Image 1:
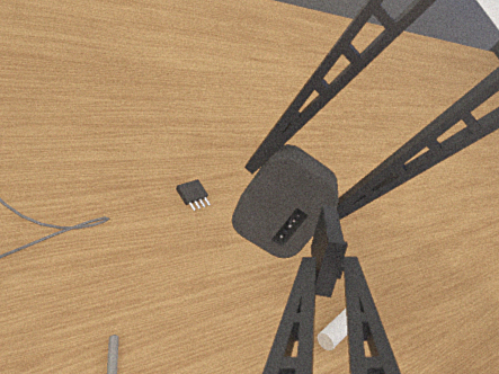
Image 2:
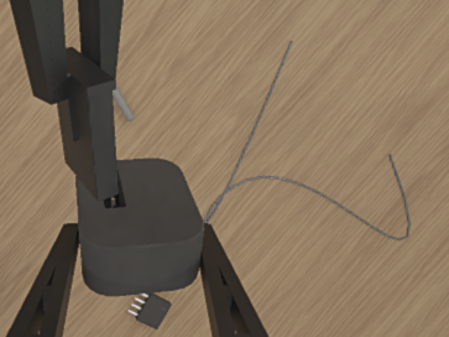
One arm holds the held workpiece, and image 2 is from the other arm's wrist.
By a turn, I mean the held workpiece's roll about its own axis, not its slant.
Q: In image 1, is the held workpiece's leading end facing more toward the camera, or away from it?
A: away
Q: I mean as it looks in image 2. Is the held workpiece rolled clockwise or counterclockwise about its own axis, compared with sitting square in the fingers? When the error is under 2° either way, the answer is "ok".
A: clockwise
